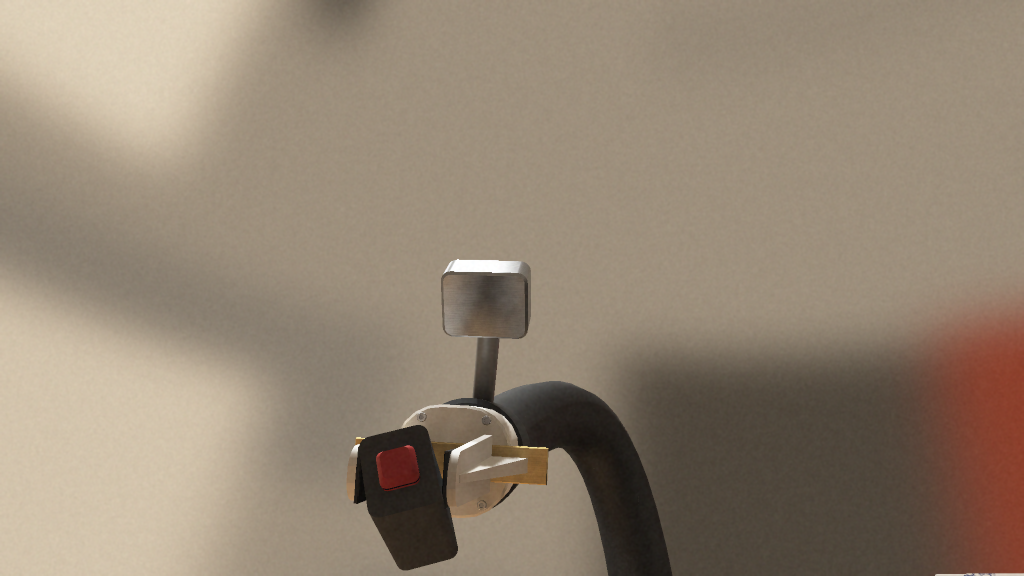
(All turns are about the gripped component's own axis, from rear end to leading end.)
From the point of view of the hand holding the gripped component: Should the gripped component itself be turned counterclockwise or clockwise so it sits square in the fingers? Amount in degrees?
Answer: Counterclockwise, 18.6 degrees
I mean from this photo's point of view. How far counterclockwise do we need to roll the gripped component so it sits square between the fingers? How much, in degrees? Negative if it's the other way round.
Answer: -18.6
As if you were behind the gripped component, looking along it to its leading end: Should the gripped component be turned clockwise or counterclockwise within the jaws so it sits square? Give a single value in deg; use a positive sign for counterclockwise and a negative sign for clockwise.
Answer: 18.6
